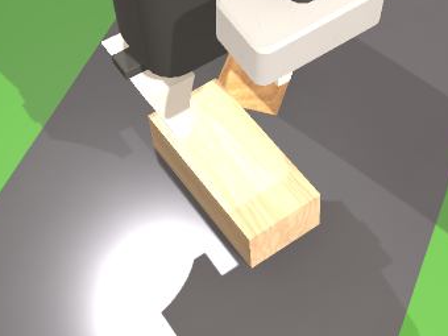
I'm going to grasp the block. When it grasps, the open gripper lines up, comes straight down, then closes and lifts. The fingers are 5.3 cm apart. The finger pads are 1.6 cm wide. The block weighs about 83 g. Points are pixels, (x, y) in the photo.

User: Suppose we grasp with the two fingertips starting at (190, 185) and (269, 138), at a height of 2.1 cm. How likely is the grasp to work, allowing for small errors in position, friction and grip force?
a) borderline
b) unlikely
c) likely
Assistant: c
